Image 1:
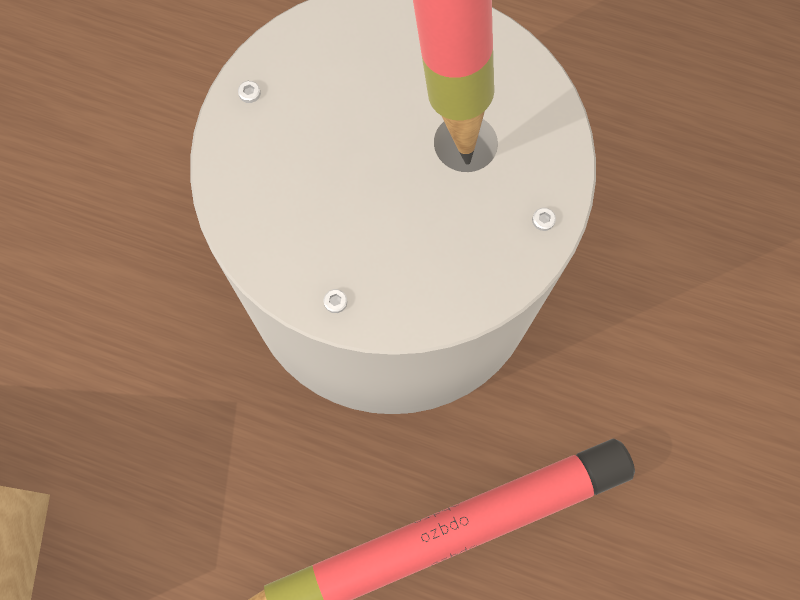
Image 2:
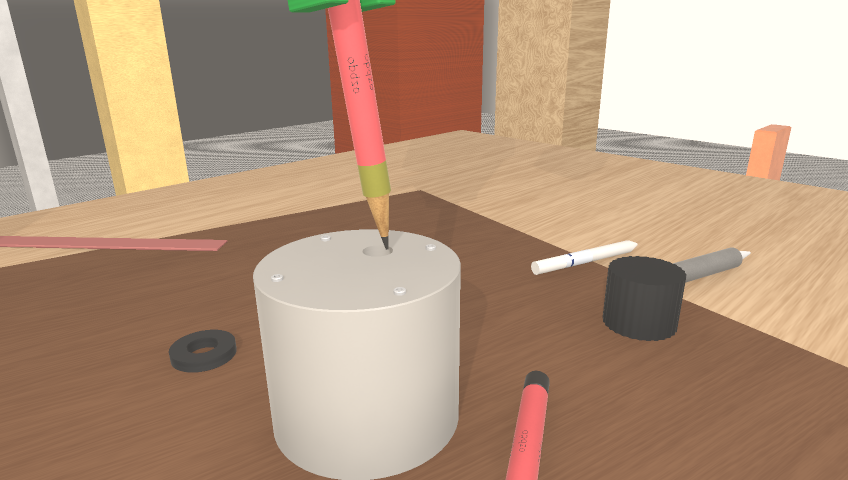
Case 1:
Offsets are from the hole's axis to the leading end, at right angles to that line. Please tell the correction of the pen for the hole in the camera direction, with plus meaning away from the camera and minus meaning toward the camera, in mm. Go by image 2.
+3 mm

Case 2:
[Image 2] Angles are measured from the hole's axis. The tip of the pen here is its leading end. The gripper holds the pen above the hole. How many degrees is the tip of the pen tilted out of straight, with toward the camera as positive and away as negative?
-4°

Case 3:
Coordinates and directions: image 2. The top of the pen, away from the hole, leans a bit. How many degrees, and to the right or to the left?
7° to the left

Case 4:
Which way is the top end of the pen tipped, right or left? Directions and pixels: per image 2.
It's tipped left.

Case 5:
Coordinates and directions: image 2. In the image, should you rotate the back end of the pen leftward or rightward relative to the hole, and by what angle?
Rightward, 7°

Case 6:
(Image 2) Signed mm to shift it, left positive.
4 mm

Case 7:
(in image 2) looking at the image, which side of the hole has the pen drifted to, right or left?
right

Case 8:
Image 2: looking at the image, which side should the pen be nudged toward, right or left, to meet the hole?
left
